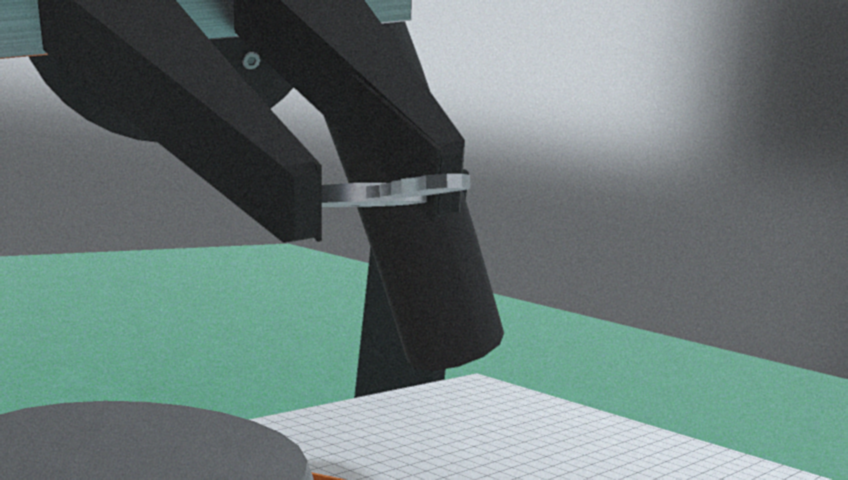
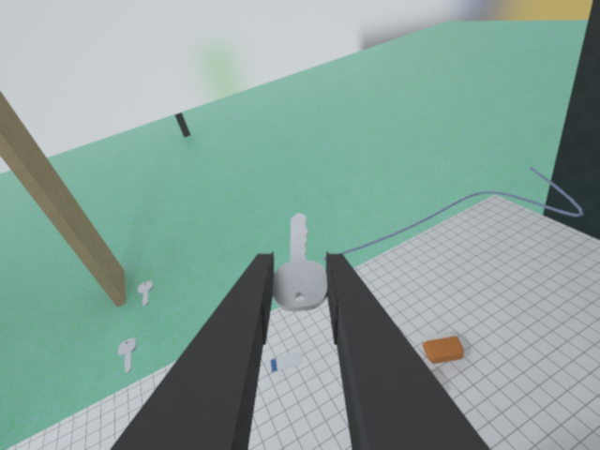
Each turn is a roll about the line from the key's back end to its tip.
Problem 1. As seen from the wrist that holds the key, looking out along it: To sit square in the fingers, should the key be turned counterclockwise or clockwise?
clockwise
